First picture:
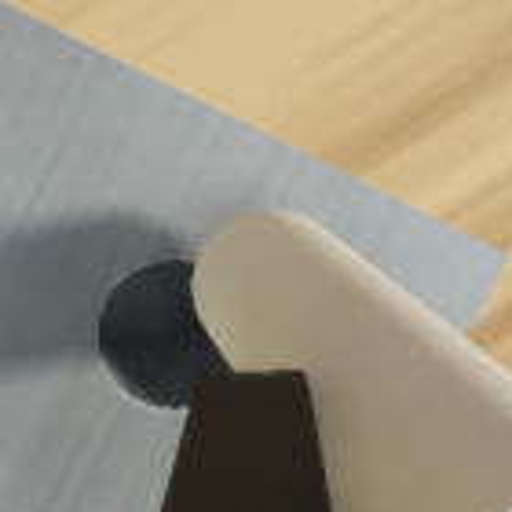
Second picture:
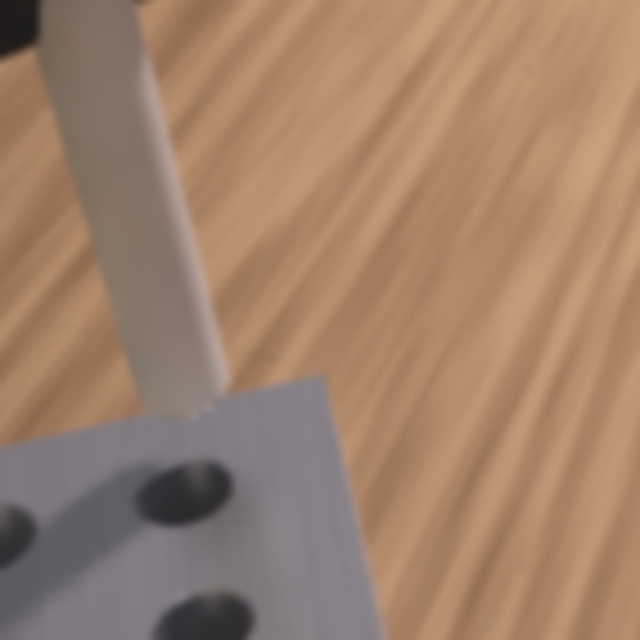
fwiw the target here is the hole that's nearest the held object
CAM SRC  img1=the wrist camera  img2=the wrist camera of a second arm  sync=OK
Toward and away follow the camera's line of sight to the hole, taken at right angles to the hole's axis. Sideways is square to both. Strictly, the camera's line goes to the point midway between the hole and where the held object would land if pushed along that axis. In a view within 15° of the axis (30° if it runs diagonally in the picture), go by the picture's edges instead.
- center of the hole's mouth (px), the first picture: (174, 335)
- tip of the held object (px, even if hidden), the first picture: (268, 283)
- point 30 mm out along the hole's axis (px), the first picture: (206, 383)
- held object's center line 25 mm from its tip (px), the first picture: (313, 331)
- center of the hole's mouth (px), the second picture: (184, 491)
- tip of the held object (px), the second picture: (184, 391)
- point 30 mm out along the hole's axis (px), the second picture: (132, 335)
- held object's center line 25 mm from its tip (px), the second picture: (148, 258)
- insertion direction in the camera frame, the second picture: [0.02, 0.76, 0.64]
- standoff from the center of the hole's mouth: 11.6 mm
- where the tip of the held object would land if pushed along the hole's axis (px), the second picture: (202, 449)
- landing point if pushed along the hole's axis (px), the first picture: (252, 269)

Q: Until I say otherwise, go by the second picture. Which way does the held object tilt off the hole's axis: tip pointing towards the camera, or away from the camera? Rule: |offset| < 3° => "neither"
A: neither

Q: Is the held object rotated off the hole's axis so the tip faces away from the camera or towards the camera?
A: away

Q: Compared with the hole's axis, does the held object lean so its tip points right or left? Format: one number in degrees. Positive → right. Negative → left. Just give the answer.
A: -2

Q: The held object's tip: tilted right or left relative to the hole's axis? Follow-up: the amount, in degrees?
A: 2° left

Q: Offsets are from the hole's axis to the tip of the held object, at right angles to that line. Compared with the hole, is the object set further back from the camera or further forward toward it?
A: Further back

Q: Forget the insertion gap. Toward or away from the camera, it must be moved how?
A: Toward the camera
